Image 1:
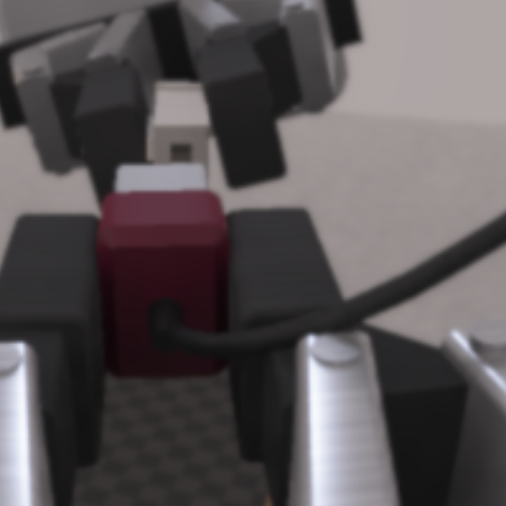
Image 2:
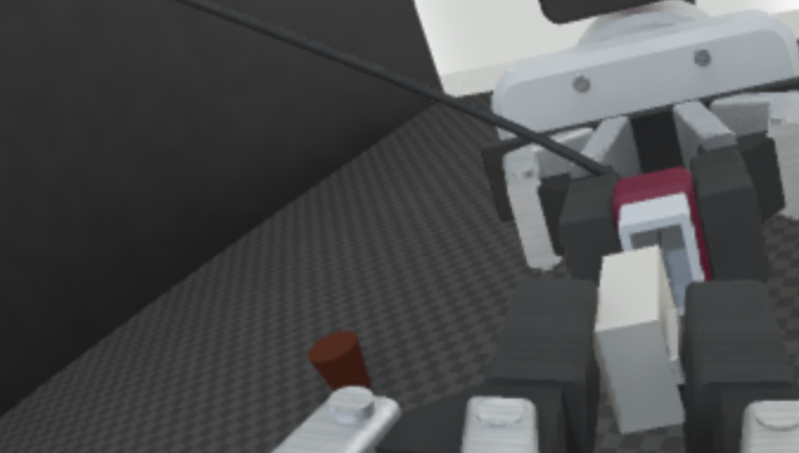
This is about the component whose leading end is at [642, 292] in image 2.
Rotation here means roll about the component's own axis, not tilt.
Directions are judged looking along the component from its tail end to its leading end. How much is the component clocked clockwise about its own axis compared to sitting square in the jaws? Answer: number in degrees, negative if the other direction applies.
-14
